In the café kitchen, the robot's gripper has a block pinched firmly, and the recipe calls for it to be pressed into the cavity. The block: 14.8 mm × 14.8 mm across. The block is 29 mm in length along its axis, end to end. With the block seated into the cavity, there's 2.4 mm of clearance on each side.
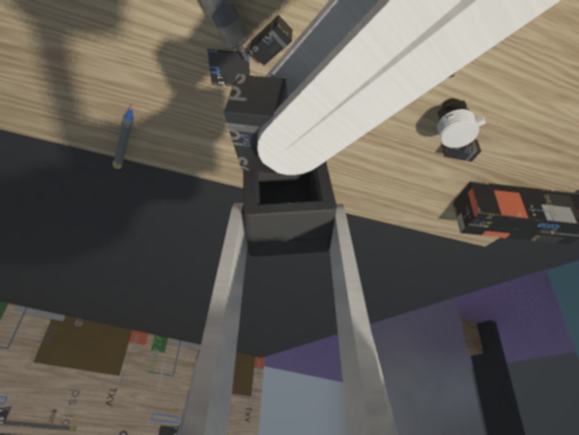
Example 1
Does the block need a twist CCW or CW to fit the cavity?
It needs a 16° twist CCW.
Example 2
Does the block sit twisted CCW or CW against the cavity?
It sits twisted 16° CW.
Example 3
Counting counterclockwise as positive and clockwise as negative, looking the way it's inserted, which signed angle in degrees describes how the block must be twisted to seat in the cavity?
16°
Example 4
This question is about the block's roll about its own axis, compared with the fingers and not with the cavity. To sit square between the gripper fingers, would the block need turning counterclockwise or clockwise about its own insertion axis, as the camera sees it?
Counterclockwise
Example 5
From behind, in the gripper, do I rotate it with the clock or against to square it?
against
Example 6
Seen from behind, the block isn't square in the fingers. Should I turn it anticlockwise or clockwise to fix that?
anticlockwise
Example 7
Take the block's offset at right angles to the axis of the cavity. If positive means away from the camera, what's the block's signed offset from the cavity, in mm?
+8.6 mm
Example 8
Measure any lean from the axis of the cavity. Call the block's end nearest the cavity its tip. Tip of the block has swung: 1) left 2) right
2
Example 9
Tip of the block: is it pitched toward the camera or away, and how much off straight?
Away, 15°
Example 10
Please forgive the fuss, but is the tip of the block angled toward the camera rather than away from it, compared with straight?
No
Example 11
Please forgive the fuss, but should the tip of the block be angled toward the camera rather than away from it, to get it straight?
Yes
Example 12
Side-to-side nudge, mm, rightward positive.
7.0 mm
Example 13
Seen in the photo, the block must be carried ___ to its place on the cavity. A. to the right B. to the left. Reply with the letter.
A
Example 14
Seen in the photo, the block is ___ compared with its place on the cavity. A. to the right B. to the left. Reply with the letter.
B
